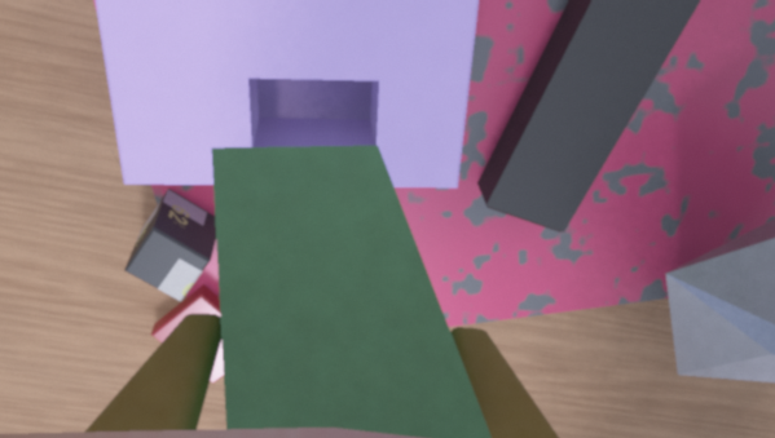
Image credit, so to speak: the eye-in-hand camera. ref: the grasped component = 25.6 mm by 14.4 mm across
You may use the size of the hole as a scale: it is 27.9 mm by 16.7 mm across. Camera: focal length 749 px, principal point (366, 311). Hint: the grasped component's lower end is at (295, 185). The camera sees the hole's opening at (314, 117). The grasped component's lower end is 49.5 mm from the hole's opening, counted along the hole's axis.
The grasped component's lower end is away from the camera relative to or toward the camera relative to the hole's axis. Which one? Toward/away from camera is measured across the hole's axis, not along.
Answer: Toward

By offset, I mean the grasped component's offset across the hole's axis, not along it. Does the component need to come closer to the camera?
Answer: No.

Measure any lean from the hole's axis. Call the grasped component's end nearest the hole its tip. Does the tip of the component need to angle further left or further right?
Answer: Further right

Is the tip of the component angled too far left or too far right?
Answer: Too far left

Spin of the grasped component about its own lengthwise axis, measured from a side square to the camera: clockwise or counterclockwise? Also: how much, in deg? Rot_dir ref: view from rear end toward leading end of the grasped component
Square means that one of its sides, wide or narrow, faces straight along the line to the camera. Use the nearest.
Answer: 11° clockwise

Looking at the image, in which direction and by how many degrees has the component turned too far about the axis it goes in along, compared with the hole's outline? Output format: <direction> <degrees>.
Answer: clockwise 2

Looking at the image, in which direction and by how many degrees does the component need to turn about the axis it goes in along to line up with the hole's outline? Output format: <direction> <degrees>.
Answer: counterclockwise 2

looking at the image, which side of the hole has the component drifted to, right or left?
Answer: left

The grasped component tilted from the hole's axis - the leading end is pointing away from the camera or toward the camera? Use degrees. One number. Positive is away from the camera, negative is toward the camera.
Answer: -7

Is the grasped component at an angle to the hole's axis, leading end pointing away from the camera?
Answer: No
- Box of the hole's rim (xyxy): [248, 78, 379, 154]
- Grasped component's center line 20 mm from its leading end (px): (310, 260)
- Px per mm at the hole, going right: 4.6
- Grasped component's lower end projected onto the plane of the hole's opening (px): (301, 88)
